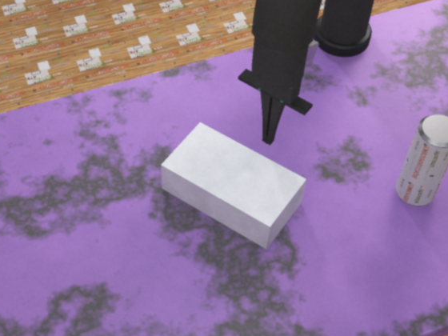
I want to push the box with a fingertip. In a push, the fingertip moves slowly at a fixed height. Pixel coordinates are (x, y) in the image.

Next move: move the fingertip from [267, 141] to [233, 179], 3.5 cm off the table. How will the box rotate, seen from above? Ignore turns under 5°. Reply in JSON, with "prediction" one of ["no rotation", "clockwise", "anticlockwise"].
{"prediction": "no rotation"}
